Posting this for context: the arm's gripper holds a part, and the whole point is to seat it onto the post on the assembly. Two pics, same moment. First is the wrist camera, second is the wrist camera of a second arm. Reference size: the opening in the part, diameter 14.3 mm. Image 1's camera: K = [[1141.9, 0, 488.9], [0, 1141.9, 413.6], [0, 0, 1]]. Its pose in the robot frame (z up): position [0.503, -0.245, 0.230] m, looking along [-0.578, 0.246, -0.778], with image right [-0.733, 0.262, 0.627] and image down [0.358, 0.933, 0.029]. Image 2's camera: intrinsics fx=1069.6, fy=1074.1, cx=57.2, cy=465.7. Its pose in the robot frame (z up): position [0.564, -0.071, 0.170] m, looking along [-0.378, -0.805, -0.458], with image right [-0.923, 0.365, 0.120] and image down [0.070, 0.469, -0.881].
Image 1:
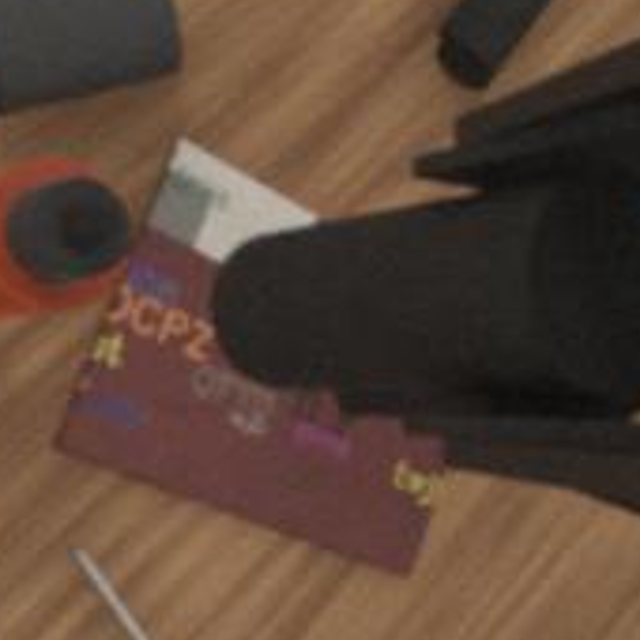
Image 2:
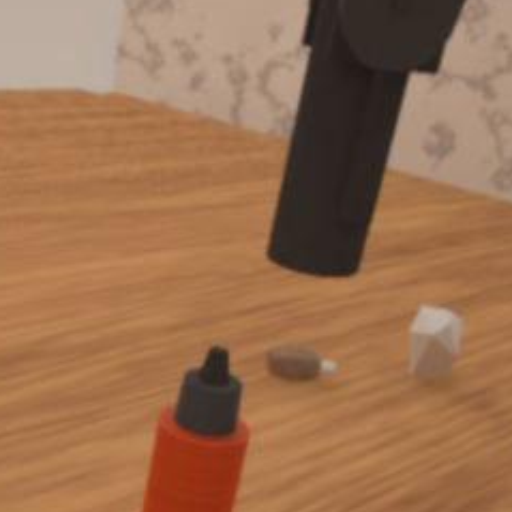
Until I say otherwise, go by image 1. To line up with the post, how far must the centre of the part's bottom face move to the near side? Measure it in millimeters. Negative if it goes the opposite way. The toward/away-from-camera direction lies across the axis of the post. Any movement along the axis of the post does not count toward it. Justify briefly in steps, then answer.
Image 1: leading end at (281, 311), post at (103, 222)
Image 2: leading end at (311, 263), post at (219, 350)
Let g be the gap along the axis, d the offset away from image 1's camera, and s the offset downward in image 1
s ≈ 13.2 mm
In image 1 it looks 14.6 mm out along the axis: 0.36 g + 0.92 d - 0.12 s = 14.6
In image 2 it looks 18.8 mm out along the axis: 0.94 g + 0.15 d - 0.31 s = 18.8
Solving: g = 23.0 mm, d = 8.6 mm
Answer: 8.6
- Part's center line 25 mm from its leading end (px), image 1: (412, 300)
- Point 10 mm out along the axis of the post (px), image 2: (229, 303)
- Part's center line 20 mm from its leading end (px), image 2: (337, 153)
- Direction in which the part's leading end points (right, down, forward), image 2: [-0.12, 0.88, 0.46]
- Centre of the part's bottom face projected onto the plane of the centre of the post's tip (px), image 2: (284, 377)
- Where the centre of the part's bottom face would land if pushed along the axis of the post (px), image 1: (192, 318)

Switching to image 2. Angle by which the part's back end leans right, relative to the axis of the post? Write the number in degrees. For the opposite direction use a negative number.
0

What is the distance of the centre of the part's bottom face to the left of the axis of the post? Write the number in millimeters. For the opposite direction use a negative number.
-13.7

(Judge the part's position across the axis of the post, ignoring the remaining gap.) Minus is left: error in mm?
13.7 mm
